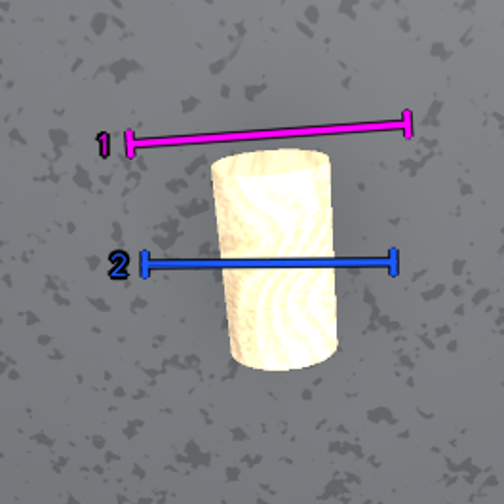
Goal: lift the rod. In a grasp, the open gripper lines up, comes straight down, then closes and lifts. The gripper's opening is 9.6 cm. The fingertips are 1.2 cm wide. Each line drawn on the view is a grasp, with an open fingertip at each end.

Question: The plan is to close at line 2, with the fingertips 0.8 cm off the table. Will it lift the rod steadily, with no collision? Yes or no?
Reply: Yes
